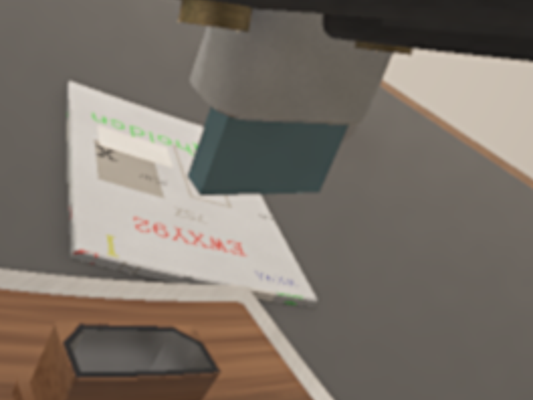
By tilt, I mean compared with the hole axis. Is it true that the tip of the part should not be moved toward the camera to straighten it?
No
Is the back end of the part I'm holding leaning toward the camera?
Yes.
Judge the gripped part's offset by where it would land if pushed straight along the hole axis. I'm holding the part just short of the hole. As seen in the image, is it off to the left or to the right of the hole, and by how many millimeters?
To the right, 2.5 mm
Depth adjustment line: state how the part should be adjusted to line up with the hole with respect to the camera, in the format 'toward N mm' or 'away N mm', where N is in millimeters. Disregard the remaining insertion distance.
toward 14.1 mm
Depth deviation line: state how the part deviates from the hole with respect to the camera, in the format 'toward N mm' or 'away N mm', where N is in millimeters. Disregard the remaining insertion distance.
away 14.1 mm
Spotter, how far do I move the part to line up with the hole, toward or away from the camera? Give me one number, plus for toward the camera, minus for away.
+14.1 mm
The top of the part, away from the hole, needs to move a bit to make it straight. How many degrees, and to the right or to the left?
6° to the right
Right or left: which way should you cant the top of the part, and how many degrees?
Right, 6 degrees
